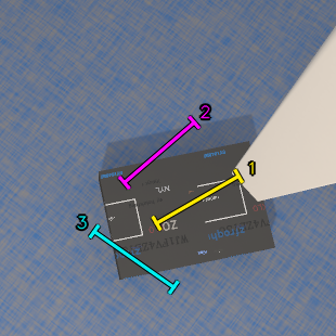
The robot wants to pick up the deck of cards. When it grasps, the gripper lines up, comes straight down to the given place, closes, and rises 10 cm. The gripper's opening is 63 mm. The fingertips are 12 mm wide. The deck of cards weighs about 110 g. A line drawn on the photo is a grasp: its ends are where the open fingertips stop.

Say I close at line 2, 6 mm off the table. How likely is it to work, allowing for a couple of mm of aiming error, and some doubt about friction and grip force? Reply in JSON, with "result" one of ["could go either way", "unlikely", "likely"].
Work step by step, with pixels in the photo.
Open fingertips: (124, 182) and (194, 122)
Way in: a finger hits the deck of cards at (130, 182).
Answer: {"result": "unlikely"}
